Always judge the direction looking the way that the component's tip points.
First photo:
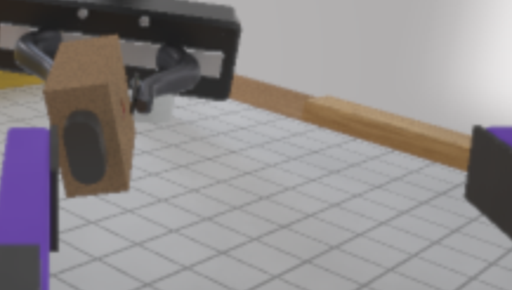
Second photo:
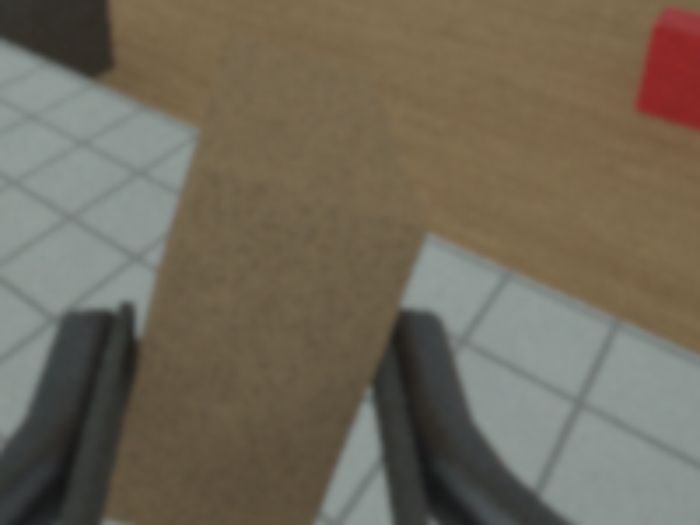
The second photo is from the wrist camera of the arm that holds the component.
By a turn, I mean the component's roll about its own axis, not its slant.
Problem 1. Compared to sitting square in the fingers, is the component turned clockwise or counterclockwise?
Clockwise
